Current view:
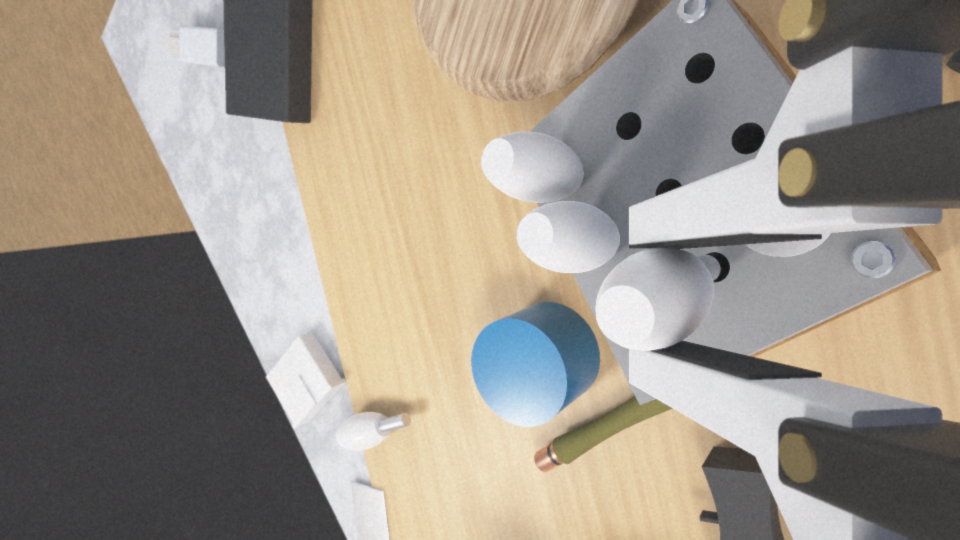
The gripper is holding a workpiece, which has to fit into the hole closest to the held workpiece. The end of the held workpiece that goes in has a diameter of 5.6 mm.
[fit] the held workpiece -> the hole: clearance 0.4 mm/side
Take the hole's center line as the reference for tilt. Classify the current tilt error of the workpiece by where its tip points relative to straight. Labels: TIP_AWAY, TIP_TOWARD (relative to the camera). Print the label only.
TIP_AWAY
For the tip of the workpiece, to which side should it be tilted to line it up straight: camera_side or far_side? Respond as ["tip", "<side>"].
["tip", "camera_side"]
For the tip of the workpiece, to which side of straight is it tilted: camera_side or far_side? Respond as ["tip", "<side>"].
["tip", "far_side"]
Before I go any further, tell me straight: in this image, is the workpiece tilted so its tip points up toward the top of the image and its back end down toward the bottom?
Yes
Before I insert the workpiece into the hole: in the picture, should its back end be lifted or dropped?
Lifted
